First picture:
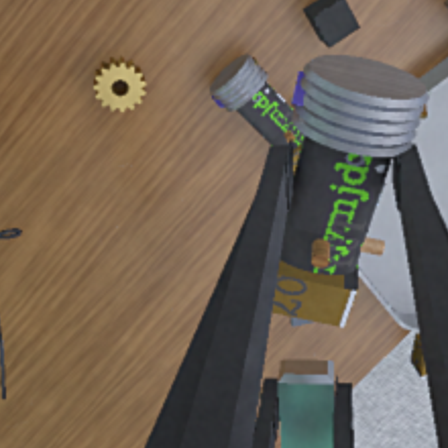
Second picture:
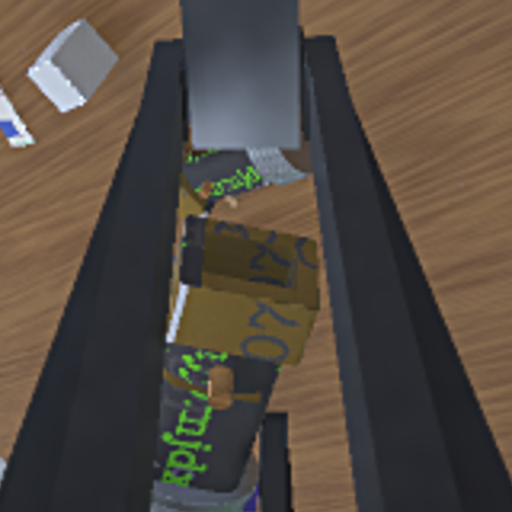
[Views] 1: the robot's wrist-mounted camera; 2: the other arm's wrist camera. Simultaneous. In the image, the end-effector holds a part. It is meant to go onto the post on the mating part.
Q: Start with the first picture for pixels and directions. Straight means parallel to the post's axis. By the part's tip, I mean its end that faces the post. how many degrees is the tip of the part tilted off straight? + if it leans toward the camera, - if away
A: -12°
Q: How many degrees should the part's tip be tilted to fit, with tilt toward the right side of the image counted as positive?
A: 13°
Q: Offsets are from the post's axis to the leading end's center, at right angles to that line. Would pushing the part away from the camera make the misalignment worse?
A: No
